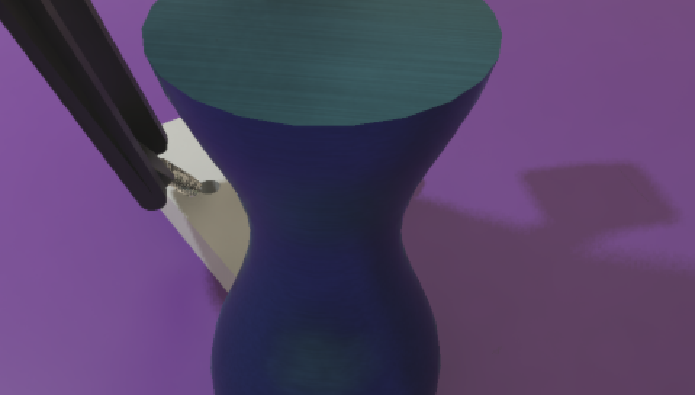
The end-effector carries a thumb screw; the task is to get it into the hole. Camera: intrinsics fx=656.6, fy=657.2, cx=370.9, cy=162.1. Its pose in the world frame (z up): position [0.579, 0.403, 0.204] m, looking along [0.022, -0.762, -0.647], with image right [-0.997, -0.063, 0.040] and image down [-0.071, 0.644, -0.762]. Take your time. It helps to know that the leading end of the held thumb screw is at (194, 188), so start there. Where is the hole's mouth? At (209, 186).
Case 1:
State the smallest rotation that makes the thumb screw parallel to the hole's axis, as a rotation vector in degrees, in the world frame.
[23, -25, 0]
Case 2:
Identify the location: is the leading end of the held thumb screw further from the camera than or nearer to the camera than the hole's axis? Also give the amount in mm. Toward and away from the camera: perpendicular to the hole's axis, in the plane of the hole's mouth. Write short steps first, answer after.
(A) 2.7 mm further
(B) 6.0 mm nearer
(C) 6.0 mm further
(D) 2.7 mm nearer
Tip at (194, 188), hole at (209, 186)
Gap along the axis ≈ 2.6 mm
Pushed straight in, it lands at (195, 193)
Its miss has a component of 4.3 px nearer to the camera
Scale that way ≈ 1.62 px/mm
Offset = 4.3 / 1.62 = 2.7 mm
Answer: D
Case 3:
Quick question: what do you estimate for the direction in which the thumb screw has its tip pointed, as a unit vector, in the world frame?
[-0.41, -0.38, -0.83]
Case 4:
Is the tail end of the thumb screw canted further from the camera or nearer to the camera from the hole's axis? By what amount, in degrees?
14 degrees nearer
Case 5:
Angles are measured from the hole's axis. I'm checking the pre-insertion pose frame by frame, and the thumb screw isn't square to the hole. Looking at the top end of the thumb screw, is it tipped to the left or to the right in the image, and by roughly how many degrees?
To the left, about 32°
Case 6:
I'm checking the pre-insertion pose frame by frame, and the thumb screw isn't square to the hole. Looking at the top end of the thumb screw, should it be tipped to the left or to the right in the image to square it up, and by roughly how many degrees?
To the right, about 32°
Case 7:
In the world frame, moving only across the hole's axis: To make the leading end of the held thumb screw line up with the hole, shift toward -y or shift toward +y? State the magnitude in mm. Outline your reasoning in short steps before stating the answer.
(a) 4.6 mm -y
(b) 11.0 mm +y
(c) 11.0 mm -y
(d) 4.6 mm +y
Move to the right ≈ 5.9 mm, along [-0.93, -0.36, 0.00]
Move further from the camera ≈ 2.7 mm, along [0.36, -0.93, 0.00]
y: 5.9 × -0.36 + 2.7 × -0.93 = -4.6 mm
Answer: a
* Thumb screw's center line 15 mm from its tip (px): (170, 174)
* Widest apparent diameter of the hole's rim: 22 px
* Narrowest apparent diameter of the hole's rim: 14 px
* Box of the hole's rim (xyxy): [198, 179, 219, 194]
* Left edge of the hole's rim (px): (198, 188)
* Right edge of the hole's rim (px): (219, 185)
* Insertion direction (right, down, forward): [-0.04, 0.76, 0.65]
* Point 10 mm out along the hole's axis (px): (206, 168)
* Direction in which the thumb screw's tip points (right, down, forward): [0.40, 0.41, 0.82]
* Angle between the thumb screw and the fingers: 21 degrees
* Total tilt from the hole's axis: 34 degrees
